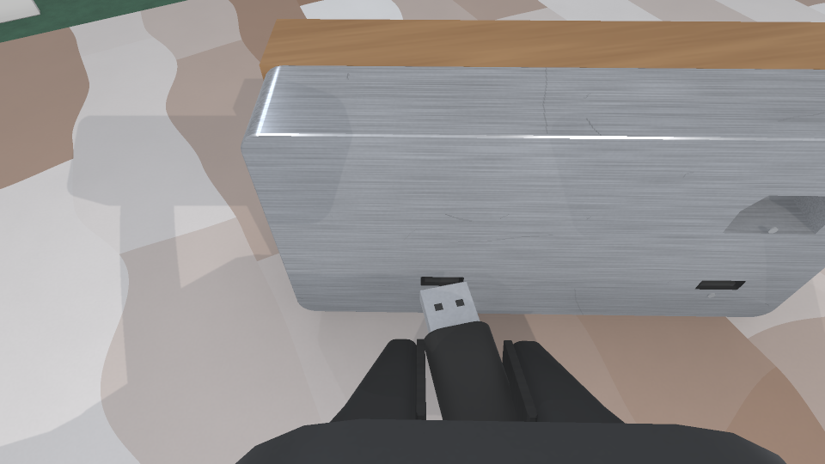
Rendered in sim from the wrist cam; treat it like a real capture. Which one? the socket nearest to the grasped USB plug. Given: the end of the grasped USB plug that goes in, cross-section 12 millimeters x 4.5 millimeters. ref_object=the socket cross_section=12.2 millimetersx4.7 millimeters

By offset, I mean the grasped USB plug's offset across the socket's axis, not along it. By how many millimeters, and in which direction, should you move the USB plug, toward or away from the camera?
12.1 mm away from the camera
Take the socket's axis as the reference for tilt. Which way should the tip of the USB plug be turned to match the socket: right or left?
Right
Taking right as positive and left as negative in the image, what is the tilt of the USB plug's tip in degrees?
-13.3°
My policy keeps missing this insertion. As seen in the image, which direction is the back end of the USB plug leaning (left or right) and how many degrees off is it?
Right, 13.3 degrees
